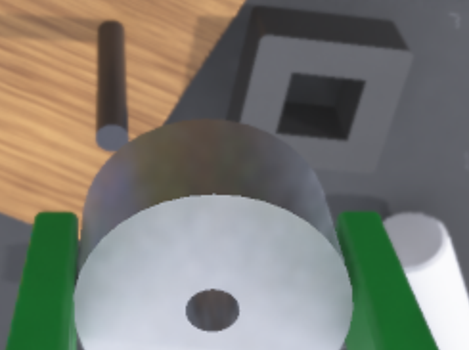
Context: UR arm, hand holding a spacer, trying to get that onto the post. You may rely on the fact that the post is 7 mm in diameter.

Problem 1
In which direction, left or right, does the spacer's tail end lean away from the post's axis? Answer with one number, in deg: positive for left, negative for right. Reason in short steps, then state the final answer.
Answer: Leading end at (204, 223)
10 mm back along its center line: (208, 265)
If it were straight, that would be at (210, 269)
The difference has a component of 2.3 px left
At about 6.44 px/mm, that's 2.3 / 6.44 = 0.4 mm
Its tail end leans asin(0.4 / 10) = 2° that way, so its leading end points right
=> +2

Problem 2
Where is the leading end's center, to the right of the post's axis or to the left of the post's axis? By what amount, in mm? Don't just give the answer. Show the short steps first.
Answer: Leading end at (204, 223), post at (112, 138)
Gap along the axis ≈ 37.3 mm
Pushed straight on, it lands at (186, 91)
Its miss has a component of 77.2 px right
Scale that way ≈ 4.87 px/mm
Offset = 77.2 / 4.87 = 15.9 mm
=> 15.9 mm right

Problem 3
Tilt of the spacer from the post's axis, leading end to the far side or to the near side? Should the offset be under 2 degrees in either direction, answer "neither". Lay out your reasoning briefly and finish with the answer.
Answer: Leading end at (204, 223)
10 mm back along its center line: (208, 265)
If it were straight, that would be at (210, 269)
The difference has a component of 4.3 px to the near side
At about 4.75 px/mm, that's 4.3 / 4.75 = 0.9 mm
Its tail end leans asin(0.9 / 10) = 5° that way, so its leading end points to the far side
=> far side

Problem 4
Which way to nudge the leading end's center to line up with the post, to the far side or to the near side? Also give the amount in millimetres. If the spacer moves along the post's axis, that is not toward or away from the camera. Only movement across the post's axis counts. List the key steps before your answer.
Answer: Leading end at (204, 223), post at (112, 138)
Gap along the axis ≈ 37.3 mm
Pushed straight on, it lands at (186, 91)
Its miss has a component of 41.4 px to the near side
Scale that way ≈ 3.96 px/mm
Offset = 41.4 / 3.96 = 10.5 mm
=> 10.5 mm to the far side
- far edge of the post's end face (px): (113, 151)
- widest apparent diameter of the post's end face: 33 px
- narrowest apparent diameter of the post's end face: 27 px
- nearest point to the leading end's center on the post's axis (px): (113, 276)
